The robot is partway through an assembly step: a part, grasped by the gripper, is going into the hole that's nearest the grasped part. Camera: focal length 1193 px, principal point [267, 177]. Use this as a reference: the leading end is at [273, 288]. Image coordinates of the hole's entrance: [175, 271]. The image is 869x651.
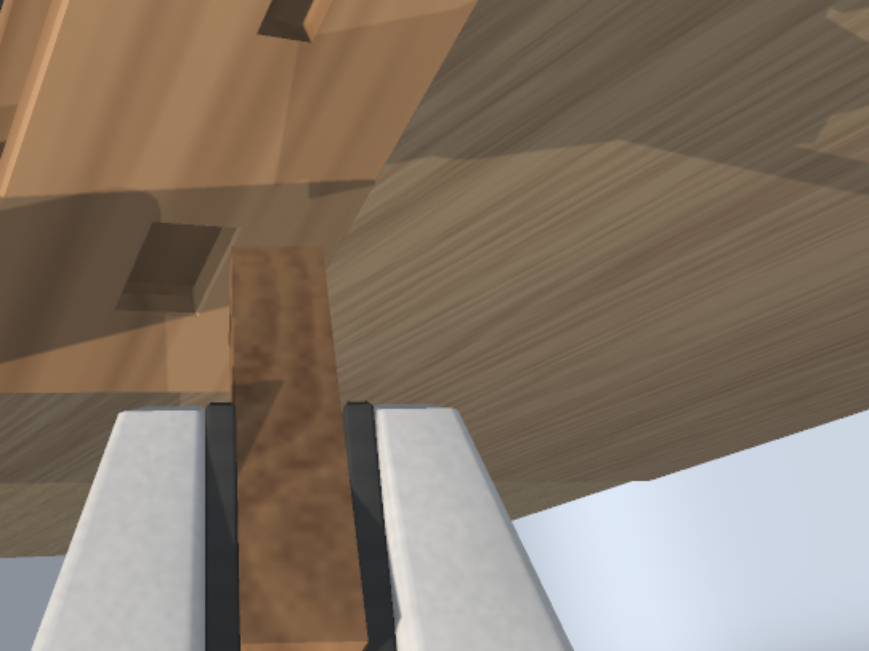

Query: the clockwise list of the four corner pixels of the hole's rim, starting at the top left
[153, 224], [238, 230], [196, 315], [115, 312]
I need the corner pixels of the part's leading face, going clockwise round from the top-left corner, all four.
[238, 246], [314, 246], [307, 327], [235, 328]
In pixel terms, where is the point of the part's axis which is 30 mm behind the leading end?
[294, 596]
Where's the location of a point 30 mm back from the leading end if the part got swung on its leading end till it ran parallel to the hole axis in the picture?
[401, 598]
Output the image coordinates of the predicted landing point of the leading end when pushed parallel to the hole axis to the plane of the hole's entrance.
[232, 188]
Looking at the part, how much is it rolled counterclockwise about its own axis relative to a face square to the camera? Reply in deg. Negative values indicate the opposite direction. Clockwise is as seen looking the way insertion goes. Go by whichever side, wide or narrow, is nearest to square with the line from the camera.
-5
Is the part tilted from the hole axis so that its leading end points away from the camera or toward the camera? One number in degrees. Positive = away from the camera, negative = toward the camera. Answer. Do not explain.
+8
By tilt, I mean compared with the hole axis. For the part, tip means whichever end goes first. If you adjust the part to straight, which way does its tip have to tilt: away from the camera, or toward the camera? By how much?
Toward the camera, 8 degrees
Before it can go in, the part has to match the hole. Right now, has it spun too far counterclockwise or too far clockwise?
counterclockwise
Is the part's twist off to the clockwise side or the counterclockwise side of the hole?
counterclockwise
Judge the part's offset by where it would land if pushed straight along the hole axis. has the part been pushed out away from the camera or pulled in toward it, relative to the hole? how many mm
pulled in toward the camera, 8.6 mm
